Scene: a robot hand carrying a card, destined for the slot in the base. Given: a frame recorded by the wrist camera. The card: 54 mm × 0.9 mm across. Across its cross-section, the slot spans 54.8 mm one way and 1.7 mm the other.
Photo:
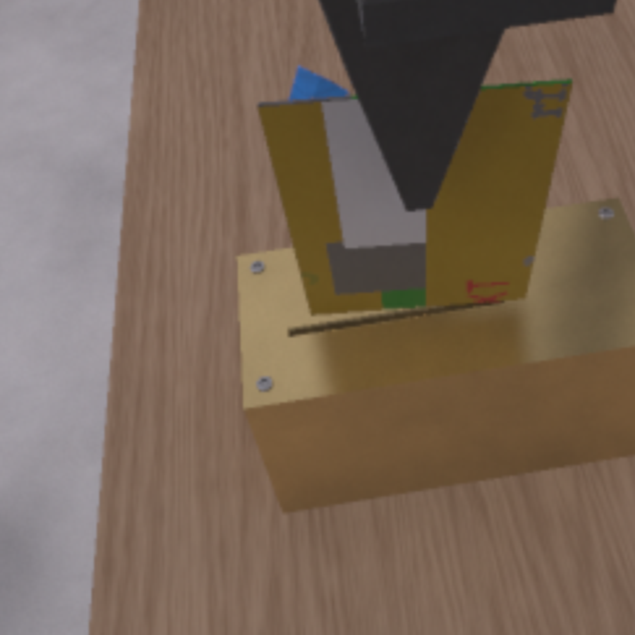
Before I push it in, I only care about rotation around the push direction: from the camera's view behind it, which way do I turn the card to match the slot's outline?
Counterclockwise

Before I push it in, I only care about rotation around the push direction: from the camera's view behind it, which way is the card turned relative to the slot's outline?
Clockwise

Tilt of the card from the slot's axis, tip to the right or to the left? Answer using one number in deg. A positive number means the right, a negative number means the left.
-1

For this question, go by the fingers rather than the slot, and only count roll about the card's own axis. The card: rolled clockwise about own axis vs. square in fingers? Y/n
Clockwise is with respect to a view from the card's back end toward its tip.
yes

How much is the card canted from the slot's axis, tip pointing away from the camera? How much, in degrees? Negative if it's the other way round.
11

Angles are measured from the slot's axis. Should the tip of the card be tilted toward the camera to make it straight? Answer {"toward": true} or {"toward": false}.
{"toward": true}

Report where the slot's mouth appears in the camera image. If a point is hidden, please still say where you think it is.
(397, 315)

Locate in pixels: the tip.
(418, 306)

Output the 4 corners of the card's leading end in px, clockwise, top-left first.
(316, 312), (519, 296), (520, 299), (316, 315)

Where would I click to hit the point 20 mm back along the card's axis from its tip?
(417, 269)

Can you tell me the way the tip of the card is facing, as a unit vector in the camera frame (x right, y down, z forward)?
[0.03, 0.51, 0.86]

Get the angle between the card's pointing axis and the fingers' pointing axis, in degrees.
0°

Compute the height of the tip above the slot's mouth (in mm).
2 mm

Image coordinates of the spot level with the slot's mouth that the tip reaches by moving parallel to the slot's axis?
(418, 311)
